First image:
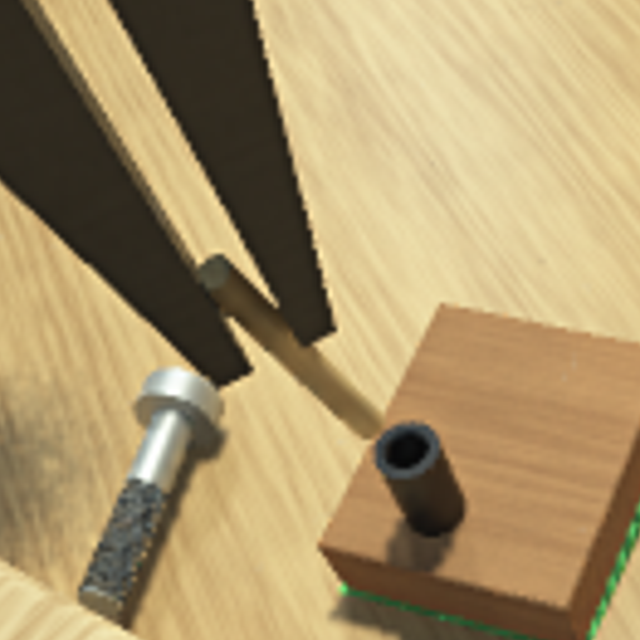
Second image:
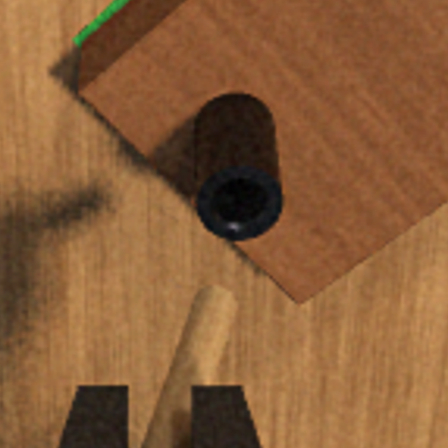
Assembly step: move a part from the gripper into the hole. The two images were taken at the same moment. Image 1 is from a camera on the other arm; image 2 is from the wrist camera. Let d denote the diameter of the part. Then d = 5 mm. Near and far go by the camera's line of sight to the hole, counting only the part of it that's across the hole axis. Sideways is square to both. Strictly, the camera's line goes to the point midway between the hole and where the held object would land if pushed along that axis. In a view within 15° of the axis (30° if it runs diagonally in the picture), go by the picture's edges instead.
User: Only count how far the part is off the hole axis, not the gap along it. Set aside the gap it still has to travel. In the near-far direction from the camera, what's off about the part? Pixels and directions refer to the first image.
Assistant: It's too near the camera.
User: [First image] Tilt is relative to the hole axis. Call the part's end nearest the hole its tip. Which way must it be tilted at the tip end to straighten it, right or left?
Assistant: left
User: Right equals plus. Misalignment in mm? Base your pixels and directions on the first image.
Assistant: -3 mm
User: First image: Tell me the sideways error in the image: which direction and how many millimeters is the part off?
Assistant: Left, 3 mm
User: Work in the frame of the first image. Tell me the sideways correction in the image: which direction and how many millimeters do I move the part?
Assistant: Right, 3 mm
